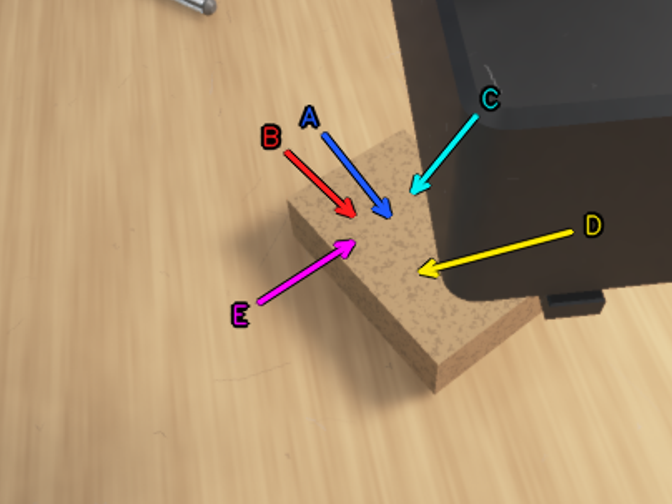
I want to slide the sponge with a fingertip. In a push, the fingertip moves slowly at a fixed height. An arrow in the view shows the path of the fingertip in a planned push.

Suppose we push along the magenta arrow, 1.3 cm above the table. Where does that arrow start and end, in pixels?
From (259, 302) to (351, 243)

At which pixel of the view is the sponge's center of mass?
(417, 252)

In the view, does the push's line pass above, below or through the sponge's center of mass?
Above it

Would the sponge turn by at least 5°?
Yes
